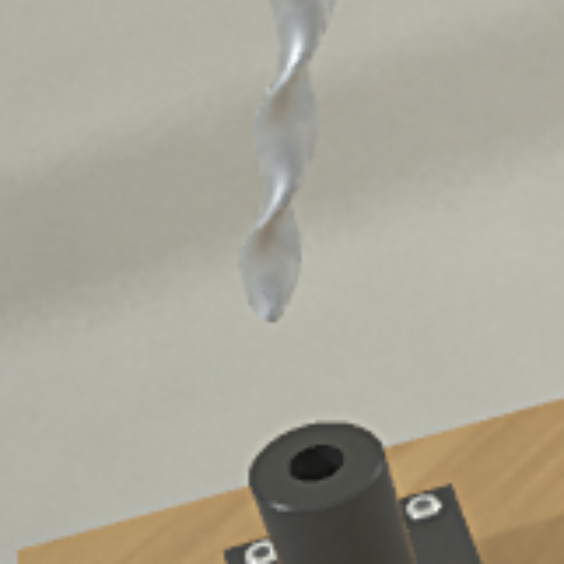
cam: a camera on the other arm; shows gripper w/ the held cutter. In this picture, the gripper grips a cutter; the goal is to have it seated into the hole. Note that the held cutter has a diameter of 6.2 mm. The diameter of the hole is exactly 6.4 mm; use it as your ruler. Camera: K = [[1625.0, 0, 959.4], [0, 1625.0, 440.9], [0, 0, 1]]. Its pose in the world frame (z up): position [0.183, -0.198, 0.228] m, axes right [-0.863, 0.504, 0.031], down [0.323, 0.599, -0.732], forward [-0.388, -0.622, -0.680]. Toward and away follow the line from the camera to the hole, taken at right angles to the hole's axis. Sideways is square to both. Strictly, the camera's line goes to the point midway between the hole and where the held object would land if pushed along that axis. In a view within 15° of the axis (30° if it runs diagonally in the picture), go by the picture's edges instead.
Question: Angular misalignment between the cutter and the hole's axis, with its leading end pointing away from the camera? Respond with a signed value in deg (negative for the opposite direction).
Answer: -1
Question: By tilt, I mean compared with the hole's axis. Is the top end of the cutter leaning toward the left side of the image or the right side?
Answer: Right side
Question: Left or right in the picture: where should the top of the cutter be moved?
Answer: Left
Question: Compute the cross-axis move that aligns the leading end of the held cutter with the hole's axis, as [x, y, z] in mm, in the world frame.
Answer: [-0.2, -1.2, 0.0]
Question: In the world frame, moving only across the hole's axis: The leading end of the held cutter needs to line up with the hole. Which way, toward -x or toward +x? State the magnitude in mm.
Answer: 0.2 mm -x
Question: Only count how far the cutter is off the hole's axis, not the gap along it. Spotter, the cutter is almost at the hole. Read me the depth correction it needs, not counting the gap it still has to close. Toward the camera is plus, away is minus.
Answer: -1.2 mm
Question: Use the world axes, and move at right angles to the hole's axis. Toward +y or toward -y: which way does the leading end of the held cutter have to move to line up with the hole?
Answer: -y
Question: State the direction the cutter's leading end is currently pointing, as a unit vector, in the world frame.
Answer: [0.34, 0.00, -0.94]
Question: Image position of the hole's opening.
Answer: (316, 463)
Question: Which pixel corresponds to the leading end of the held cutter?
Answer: (263, 306)
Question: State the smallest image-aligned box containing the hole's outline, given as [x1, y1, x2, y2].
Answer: [288, 444, 344, 481]
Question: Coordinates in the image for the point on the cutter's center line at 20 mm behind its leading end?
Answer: (283, 142)
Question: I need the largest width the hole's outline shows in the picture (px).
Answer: 57
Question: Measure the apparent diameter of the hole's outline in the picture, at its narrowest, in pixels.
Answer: 35
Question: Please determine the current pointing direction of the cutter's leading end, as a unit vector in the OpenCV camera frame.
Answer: [-0.32, 0.80, 0.51]
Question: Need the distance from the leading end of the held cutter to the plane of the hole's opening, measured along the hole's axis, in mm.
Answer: 24.6
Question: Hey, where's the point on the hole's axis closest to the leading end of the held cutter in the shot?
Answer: (262, 300)
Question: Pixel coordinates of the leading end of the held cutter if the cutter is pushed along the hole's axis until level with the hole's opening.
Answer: (317, 469)
